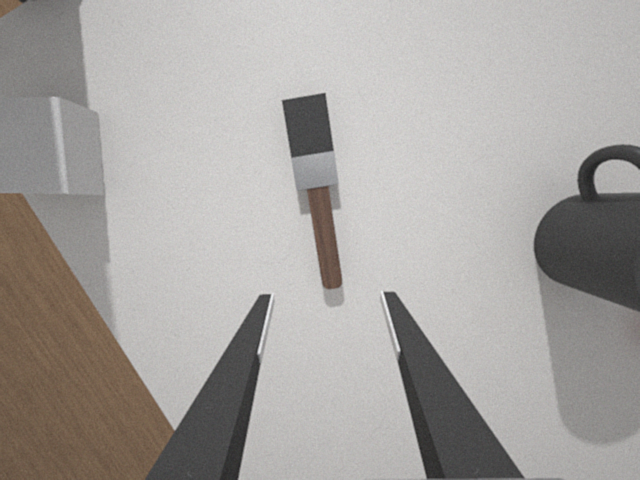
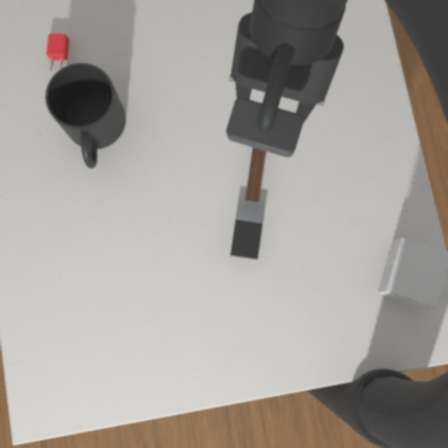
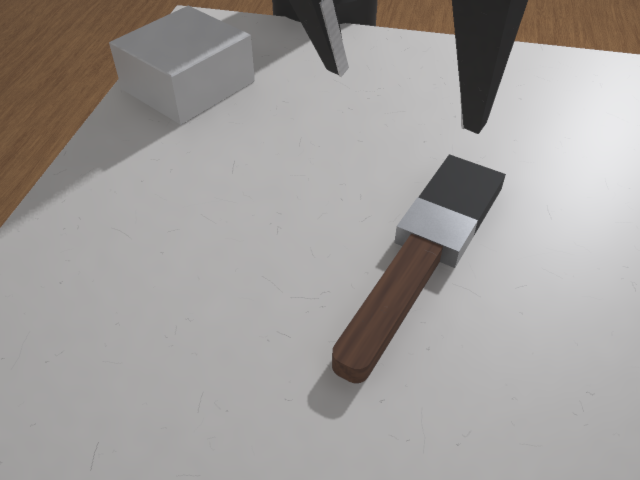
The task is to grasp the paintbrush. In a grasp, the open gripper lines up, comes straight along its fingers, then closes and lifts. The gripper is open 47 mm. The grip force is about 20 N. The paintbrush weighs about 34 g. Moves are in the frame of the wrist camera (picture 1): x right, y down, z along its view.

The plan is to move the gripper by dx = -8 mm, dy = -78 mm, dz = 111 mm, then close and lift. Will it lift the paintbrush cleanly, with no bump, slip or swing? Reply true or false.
true

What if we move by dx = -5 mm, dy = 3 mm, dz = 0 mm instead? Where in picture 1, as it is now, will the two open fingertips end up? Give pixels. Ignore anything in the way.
(262, 304) and (368, 302)

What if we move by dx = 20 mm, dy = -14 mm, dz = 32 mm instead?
(319, 260) and (405, 258)

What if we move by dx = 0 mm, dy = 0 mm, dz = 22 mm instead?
(281, 289) and (371, 287)

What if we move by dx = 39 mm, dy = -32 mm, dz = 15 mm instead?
(358, 226) and (453, 223)
